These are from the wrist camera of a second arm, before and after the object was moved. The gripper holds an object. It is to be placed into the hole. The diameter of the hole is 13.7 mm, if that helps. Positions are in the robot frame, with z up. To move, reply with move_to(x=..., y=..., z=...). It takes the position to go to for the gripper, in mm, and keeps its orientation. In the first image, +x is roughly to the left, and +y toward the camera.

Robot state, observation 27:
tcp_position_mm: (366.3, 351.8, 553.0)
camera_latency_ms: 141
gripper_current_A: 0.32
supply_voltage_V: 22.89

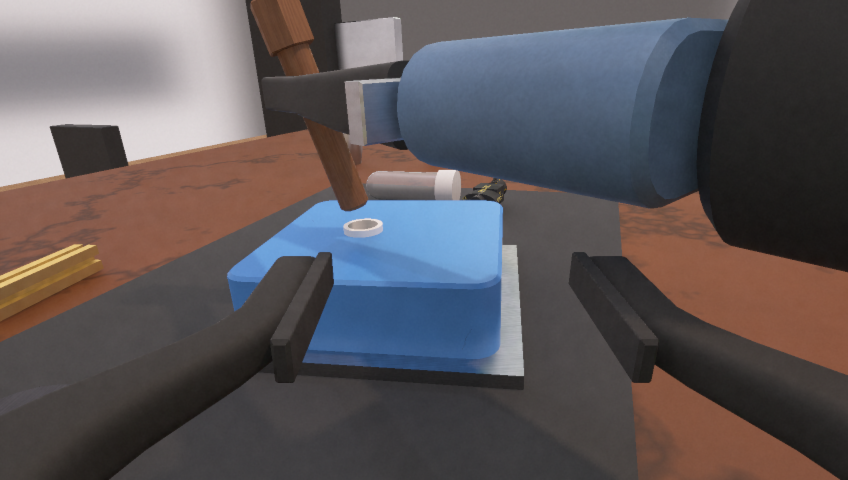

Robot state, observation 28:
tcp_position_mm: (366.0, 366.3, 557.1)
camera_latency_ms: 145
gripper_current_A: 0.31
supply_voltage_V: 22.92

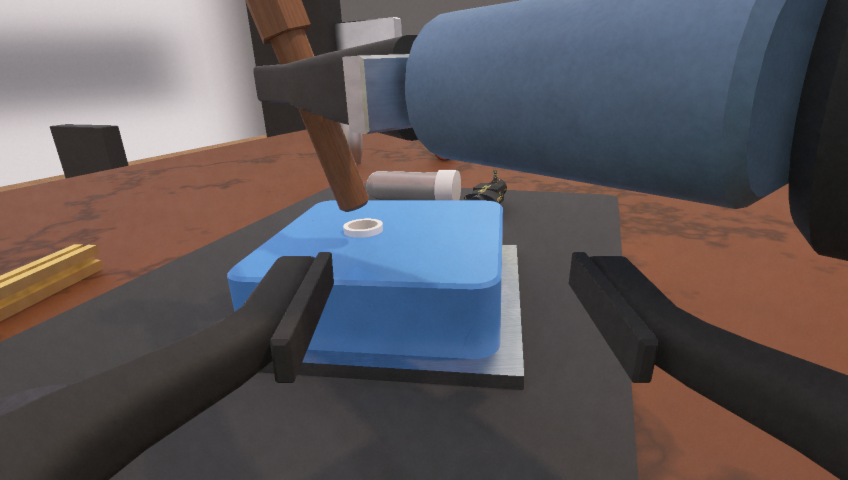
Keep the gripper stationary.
move_to(x=366.0, y=366.3, z=557.1)
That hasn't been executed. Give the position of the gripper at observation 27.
(366.3, 351.8, 553.0)
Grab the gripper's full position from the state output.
(366.0, 366.3, 557.1)
